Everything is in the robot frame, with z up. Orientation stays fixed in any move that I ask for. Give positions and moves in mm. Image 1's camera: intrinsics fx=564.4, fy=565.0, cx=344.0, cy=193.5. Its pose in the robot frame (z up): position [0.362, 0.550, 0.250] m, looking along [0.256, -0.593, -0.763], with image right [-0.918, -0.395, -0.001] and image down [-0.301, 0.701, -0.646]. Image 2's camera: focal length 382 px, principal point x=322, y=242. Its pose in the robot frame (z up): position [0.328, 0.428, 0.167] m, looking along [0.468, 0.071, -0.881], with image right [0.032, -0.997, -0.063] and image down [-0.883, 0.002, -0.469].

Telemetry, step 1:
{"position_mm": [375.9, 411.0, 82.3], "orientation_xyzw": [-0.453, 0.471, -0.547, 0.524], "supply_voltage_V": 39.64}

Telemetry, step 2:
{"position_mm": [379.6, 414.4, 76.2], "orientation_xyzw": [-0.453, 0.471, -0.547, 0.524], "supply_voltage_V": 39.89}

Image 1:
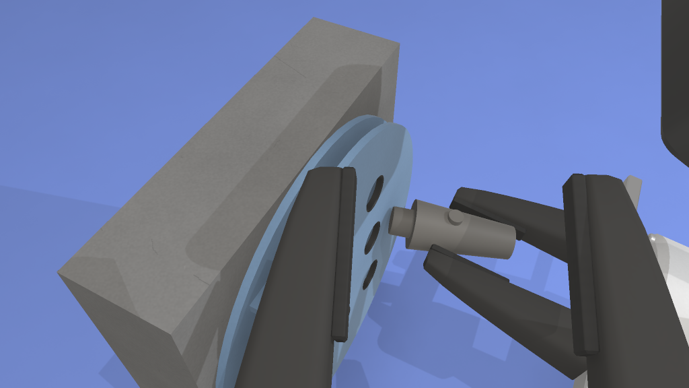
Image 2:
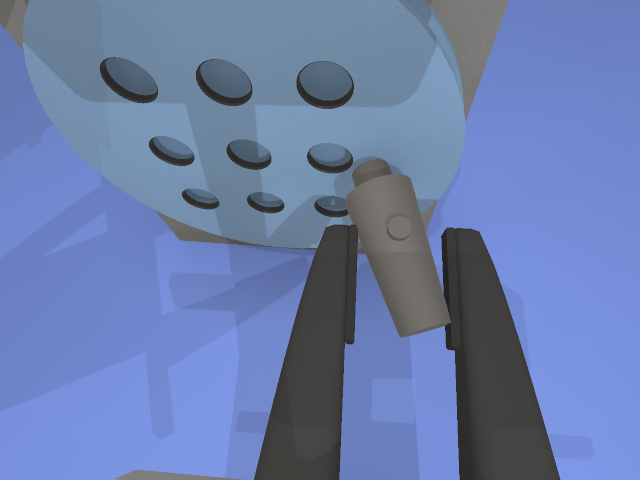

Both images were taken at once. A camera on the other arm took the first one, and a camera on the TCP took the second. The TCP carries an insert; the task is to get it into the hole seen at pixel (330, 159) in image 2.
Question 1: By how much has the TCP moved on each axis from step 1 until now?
[3.7, 3.4, -6.1]
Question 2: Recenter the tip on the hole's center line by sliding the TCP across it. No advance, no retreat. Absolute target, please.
[380.5, 426.0, 77.3]
